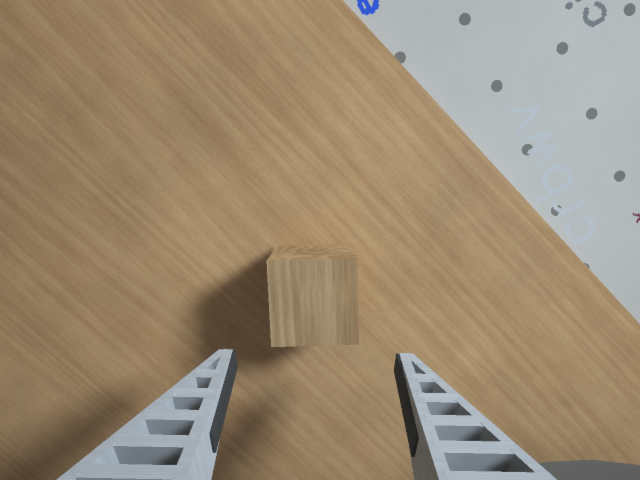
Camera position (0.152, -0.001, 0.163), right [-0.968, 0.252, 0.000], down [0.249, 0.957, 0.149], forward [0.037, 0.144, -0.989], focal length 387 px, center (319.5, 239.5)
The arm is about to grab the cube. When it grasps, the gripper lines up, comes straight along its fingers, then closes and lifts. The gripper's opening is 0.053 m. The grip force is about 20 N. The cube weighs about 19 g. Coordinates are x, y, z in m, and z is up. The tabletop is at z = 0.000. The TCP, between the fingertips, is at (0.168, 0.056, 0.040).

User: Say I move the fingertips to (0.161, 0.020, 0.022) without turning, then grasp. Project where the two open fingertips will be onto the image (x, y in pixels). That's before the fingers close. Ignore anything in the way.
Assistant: (240, 243) and (384, 246)

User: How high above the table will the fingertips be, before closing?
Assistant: 0.022 m

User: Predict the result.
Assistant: It's held firmly, and lifts cleanly.

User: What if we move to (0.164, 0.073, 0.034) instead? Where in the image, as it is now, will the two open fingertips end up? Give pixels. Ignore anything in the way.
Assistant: (266, 391) and (414, 394)

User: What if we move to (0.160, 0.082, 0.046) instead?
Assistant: (278, 434) and (439, 437)
